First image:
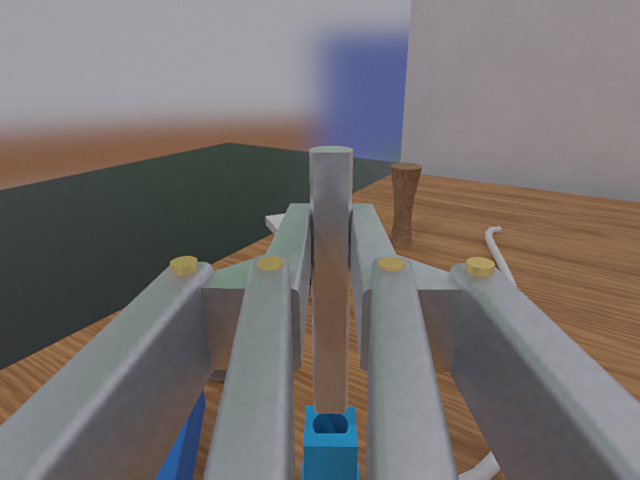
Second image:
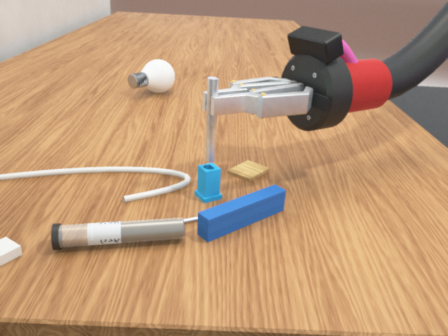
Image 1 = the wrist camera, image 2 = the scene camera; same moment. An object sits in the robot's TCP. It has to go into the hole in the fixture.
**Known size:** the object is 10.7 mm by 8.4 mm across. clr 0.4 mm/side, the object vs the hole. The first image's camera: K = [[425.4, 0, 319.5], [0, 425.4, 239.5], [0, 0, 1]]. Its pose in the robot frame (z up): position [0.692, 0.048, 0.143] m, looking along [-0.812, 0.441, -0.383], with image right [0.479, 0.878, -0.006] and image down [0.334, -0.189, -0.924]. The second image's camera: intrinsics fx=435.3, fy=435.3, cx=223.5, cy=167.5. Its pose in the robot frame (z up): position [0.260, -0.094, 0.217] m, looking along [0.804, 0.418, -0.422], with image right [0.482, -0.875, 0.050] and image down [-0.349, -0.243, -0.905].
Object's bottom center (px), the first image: (330, 406)
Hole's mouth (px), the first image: (330, 424)
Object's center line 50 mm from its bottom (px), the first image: (330, 265)
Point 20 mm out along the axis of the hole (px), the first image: (330, 375)
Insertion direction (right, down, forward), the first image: [0.01, 0.92, 0.38]
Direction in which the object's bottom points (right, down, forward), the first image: [0.01, 0.92, 0.39]
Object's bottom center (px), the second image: (209, 159)
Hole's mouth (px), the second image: (209, 166)
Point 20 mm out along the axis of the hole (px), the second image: (210, 148)
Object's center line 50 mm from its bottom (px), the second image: (211, 111)
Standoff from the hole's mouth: 7.8 mm
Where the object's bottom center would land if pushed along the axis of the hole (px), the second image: (209, 166)
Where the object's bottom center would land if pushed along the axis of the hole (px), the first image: (330, 424)

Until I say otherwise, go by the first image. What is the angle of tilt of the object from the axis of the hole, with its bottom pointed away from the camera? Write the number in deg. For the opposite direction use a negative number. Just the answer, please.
0
